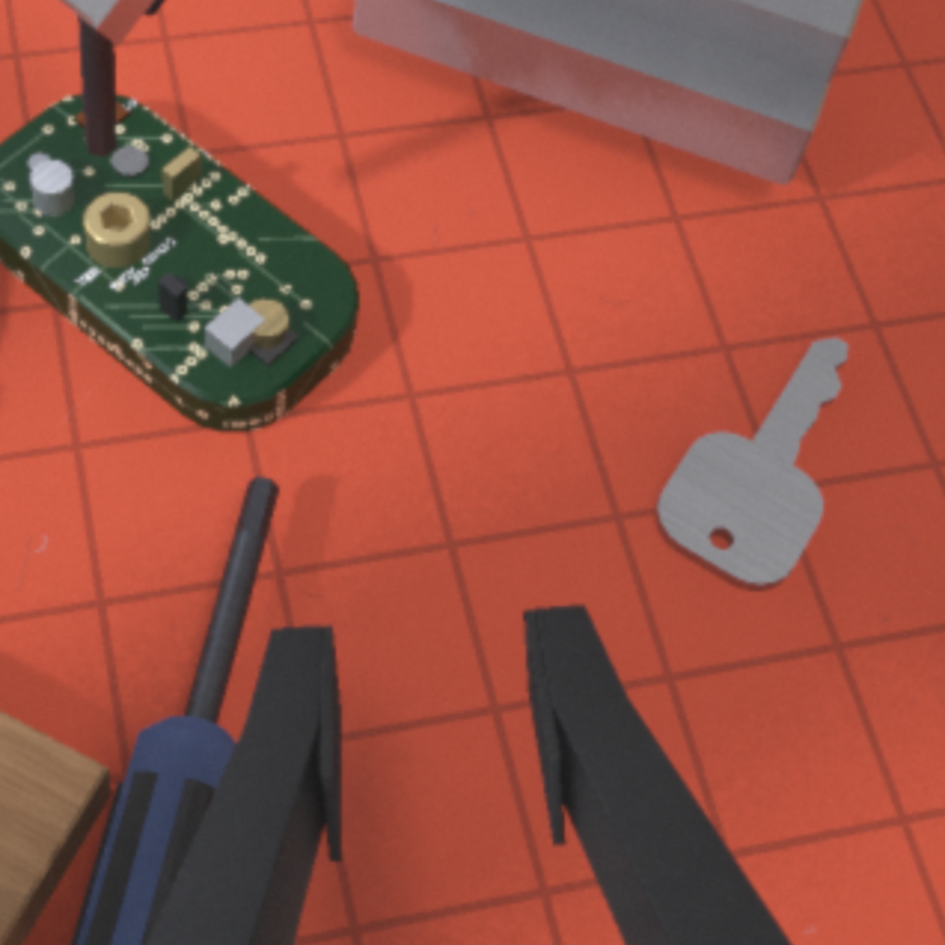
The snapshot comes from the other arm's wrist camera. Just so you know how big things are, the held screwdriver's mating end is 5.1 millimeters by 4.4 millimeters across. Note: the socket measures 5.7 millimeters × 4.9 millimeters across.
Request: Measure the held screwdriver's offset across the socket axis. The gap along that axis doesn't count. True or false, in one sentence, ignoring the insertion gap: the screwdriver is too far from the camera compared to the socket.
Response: False, it is not too far from the camera.
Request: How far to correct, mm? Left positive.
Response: -1.9 mm
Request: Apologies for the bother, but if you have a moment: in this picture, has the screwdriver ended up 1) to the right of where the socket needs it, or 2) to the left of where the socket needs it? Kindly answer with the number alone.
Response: 2
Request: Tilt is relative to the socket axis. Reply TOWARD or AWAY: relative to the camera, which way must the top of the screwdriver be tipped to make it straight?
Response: AWAY
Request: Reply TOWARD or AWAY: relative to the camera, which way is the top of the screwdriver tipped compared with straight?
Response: TOWARD
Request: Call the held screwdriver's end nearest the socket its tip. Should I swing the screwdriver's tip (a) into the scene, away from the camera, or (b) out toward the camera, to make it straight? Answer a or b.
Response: b
